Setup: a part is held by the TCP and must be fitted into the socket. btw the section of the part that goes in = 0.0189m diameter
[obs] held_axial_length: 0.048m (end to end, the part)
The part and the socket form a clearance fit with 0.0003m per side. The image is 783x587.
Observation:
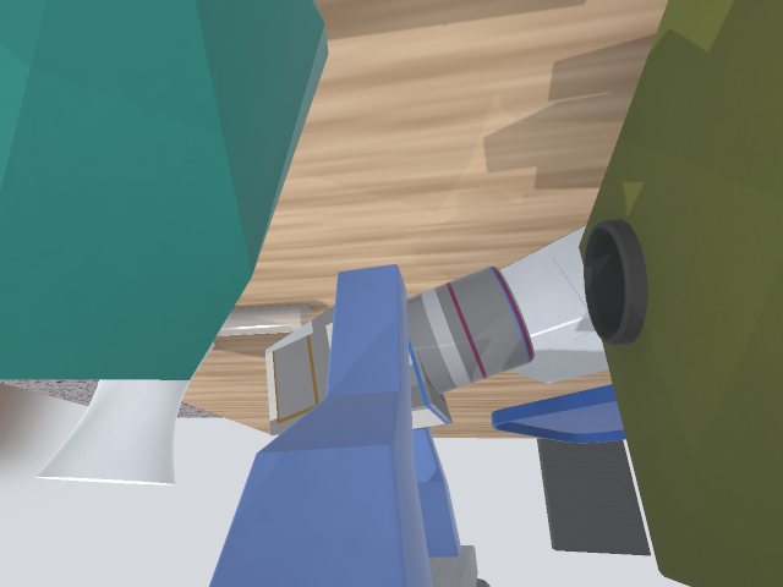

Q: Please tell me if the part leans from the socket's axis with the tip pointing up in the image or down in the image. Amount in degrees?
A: Up, 18°

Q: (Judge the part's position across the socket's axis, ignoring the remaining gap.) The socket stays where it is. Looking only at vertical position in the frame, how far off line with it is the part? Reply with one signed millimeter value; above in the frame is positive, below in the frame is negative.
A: -4 mm

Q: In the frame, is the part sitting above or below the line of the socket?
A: Below

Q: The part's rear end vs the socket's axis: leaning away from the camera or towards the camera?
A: Towards

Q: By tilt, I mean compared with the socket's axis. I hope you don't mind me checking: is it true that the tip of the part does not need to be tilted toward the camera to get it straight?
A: No

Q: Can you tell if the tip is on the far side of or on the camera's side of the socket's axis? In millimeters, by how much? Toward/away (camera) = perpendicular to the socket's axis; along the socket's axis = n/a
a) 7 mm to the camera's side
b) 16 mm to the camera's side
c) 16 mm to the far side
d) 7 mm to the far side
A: a

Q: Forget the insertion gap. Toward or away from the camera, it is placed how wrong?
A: Too much toward the camera

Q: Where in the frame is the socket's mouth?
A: [602, 283]

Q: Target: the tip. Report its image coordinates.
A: [513, 312]

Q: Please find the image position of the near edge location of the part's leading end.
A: [521, 312]

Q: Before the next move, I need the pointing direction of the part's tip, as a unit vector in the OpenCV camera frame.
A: [0.92, -0.36, -0.14]

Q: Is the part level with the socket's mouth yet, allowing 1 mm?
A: No

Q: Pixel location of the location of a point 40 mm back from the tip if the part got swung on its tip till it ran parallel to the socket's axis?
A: [309, 323]

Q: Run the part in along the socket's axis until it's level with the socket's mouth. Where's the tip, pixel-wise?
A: [618, 306]
